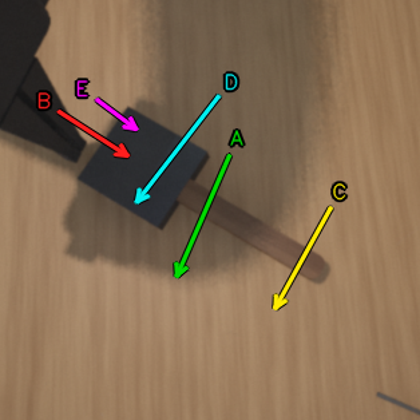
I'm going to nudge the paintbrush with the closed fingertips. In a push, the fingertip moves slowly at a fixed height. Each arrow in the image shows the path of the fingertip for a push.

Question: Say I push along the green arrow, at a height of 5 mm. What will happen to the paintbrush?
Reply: It slides, and turns clockwise by about 45° (seen from above).
